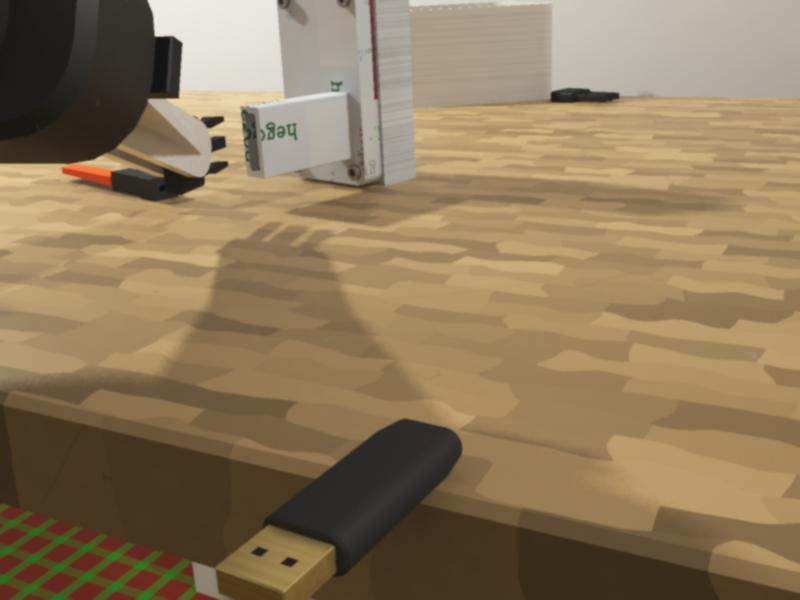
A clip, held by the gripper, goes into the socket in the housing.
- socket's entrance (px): [252, 142]
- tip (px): [220, 141]
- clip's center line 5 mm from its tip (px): [215, 143]
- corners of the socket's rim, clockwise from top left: [244, 112], [254, 113], [260, 172], [250, 170]
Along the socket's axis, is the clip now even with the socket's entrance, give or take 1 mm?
no
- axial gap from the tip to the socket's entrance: 1.2 cm
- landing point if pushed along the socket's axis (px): [245, 137]
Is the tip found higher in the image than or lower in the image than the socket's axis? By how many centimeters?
0.3 cm higher
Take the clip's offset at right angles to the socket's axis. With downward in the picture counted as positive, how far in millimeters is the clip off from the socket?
-3 mm
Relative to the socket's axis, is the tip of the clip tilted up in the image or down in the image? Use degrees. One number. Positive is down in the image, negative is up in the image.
-4
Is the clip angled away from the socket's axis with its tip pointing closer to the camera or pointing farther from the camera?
farther
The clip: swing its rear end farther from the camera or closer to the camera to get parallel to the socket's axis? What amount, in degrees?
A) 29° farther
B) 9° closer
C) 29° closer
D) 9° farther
A
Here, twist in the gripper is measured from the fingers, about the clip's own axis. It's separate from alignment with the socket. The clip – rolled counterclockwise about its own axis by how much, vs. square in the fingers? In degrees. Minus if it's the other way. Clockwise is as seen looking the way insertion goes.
0
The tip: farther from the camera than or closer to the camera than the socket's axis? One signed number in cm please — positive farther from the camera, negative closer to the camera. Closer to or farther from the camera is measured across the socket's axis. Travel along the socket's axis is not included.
0.4
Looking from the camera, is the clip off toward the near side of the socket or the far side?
Far side
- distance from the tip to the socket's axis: 0.5 cm
